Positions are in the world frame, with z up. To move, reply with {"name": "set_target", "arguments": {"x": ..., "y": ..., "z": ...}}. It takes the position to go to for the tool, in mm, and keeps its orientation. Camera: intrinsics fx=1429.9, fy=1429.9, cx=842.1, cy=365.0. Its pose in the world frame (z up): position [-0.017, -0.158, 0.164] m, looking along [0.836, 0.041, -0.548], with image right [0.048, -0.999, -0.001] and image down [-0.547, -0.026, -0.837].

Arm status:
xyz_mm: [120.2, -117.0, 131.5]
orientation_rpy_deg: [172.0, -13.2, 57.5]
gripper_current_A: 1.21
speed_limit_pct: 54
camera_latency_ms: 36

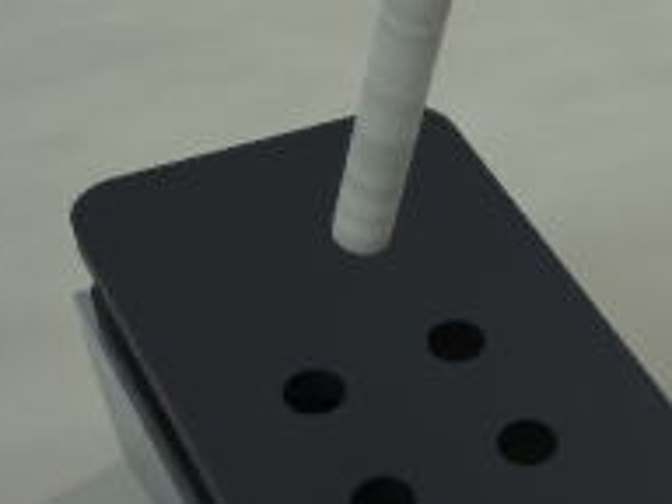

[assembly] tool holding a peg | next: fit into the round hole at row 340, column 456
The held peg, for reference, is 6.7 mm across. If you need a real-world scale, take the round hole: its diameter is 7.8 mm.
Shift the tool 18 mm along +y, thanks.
{"name": "set_target", "arguments": {"x": 120.2, "y": -99.0, "z": 131.5}}

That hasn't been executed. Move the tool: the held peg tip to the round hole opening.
{"name": "set_target", "arguments": {"x": 131.9, "y": -122.0, "z": 109.2}}
